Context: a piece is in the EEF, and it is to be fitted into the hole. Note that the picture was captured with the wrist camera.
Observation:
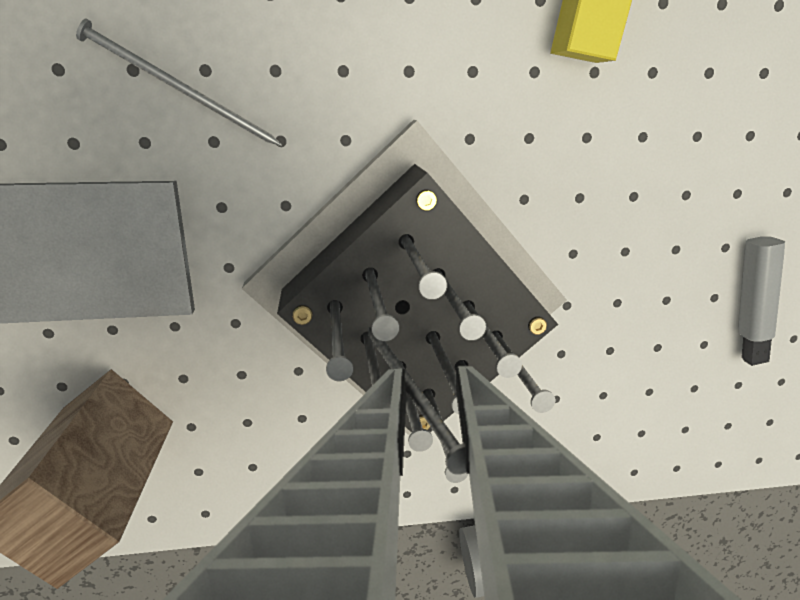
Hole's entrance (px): [402, 307]
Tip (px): [368, 327]
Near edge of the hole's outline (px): [400, 300]
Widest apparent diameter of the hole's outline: 15 px
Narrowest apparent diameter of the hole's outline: 14 px
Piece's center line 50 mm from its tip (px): [436, 423]
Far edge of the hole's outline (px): [404, 314]
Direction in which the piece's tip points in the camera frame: [-0.33, -0.37, 0.87]
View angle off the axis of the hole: 22.8°
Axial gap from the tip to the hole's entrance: 12.8 mm
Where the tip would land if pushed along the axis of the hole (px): [365, 311]
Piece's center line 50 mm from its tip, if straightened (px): [389, 423]
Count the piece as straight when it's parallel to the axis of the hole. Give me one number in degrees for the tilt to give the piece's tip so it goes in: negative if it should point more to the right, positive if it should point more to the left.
-10.7°
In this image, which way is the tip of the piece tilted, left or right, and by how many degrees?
Left, 10.7 degrees
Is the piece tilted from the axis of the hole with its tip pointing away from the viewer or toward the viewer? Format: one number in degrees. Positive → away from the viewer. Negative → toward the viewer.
-4.7
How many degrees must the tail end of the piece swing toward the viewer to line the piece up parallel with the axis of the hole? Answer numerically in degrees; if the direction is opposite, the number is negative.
4.7
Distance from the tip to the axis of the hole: 11.7 mm
